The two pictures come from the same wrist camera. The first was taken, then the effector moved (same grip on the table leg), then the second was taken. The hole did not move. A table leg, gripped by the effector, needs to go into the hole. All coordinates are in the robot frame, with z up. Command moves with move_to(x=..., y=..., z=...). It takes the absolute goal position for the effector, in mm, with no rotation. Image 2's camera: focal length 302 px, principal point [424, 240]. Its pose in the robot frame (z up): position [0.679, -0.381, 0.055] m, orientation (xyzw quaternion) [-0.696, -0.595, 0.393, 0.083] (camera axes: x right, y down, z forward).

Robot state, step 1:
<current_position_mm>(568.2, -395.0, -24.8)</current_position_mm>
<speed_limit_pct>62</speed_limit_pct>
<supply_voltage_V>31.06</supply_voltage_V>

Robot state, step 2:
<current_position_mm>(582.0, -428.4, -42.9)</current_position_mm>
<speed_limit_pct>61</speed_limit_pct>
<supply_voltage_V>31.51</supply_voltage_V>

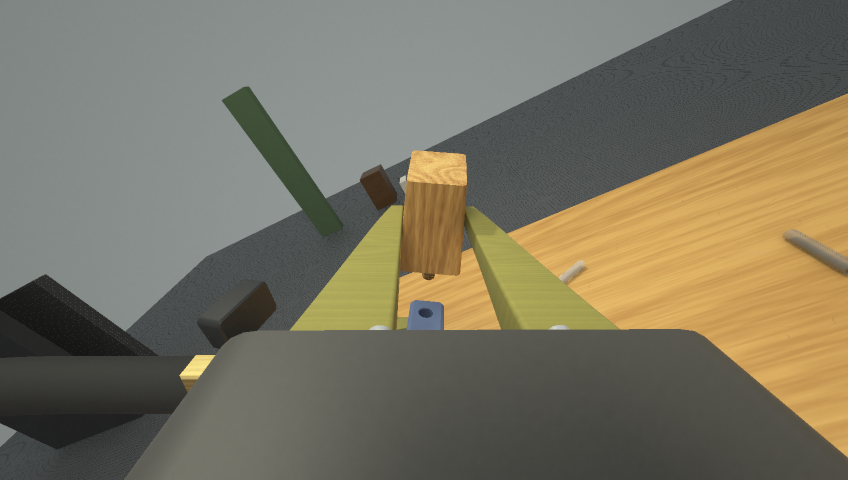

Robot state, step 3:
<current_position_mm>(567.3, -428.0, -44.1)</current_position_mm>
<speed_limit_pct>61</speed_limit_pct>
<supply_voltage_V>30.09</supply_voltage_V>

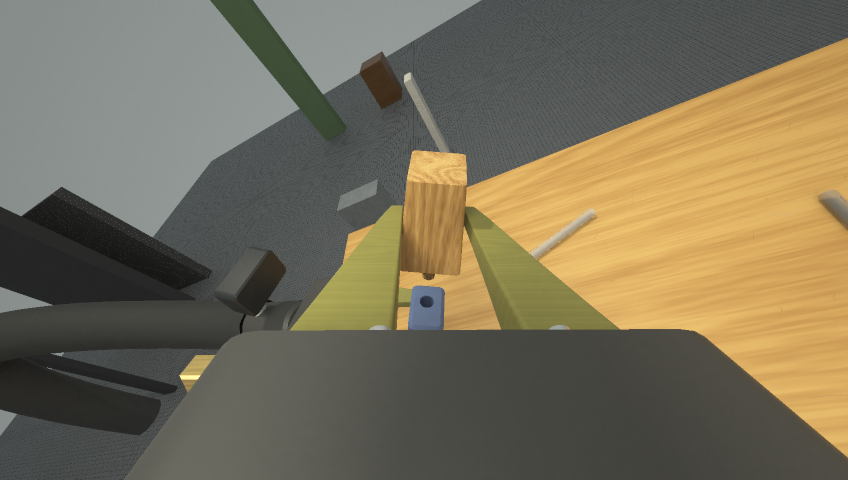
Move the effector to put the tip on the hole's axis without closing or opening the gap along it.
move_to(x=567.3, y=-427.5, z=-44.4)
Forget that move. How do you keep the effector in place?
move_to(x=567.3, y=-428.0, z=-44.1)
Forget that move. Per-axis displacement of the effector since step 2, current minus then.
(-14.7, 0.4, -1.2)
